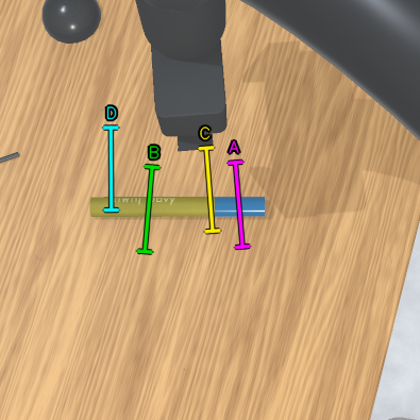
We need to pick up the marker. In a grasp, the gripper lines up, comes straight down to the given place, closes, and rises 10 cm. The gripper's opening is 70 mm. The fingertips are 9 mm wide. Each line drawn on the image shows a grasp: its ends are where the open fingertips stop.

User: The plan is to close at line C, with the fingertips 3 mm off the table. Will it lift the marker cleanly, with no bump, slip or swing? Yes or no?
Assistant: Yes
